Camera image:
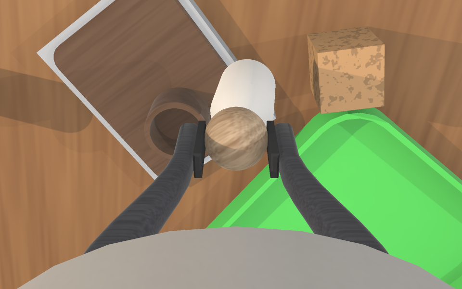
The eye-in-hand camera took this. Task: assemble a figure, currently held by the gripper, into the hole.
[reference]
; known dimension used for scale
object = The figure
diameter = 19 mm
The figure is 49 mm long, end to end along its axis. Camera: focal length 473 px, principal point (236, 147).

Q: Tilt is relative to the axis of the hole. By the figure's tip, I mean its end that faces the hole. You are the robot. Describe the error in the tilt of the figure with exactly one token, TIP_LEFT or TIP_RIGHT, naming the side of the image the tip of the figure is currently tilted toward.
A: TIP_RIGHT

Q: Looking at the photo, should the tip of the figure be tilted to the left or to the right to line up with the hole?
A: To the left.

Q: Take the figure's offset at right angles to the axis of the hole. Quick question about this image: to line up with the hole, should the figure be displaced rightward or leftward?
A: It should be displaced leftward.

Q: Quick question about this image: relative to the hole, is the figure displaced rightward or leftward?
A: It's displaced rightward.

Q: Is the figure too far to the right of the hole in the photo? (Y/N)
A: Y

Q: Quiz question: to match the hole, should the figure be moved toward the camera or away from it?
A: Away from it

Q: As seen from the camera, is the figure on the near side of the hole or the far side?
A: near
